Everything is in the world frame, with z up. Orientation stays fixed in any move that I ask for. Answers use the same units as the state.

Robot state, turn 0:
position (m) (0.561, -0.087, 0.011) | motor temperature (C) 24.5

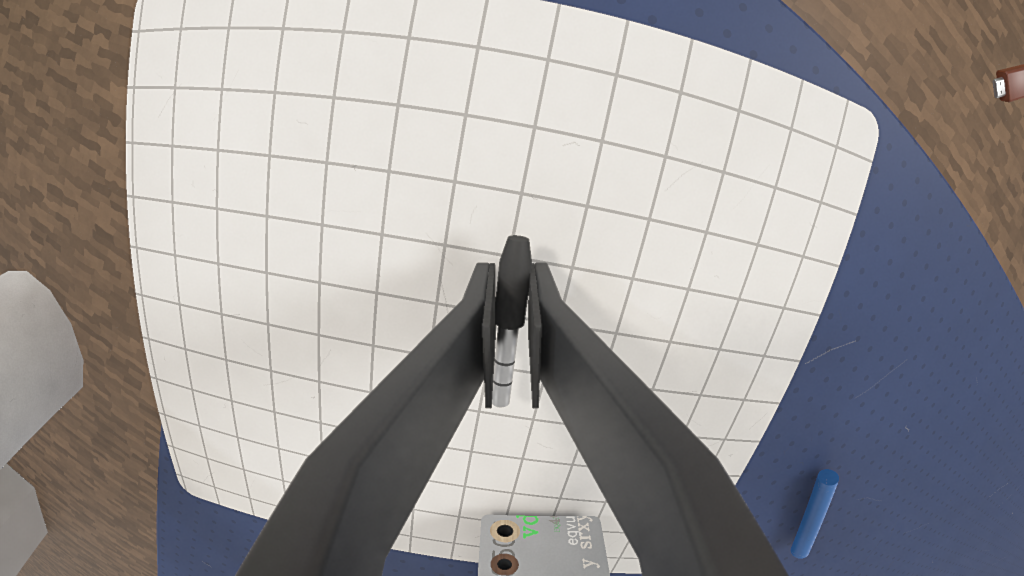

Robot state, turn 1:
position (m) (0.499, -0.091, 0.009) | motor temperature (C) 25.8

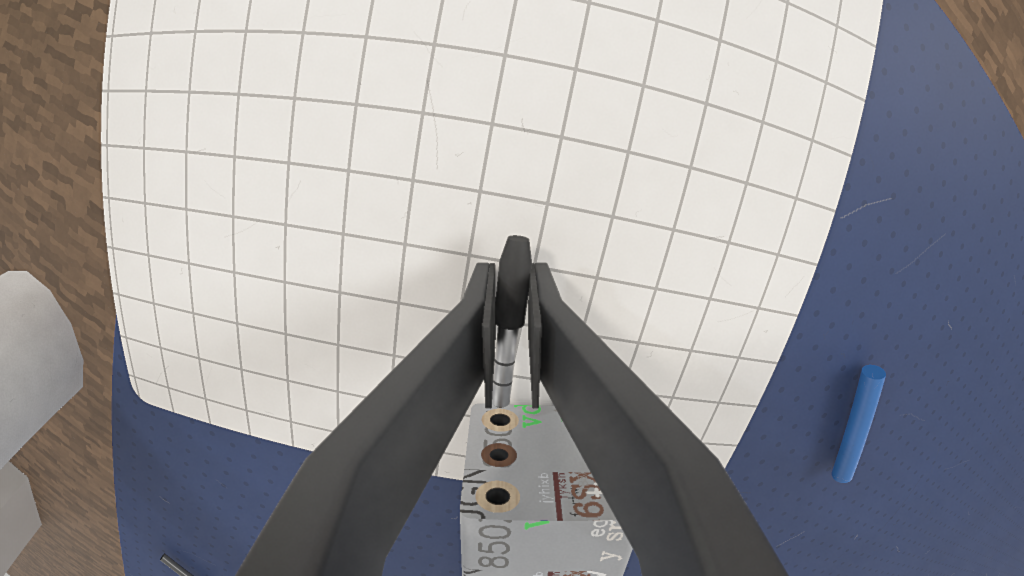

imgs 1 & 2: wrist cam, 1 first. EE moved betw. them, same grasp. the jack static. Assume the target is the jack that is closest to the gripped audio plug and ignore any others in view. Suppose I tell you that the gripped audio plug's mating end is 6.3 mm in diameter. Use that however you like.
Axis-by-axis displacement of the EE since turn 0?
(-0.062, -0.004, -0.002)
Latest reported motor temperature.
25.8 C
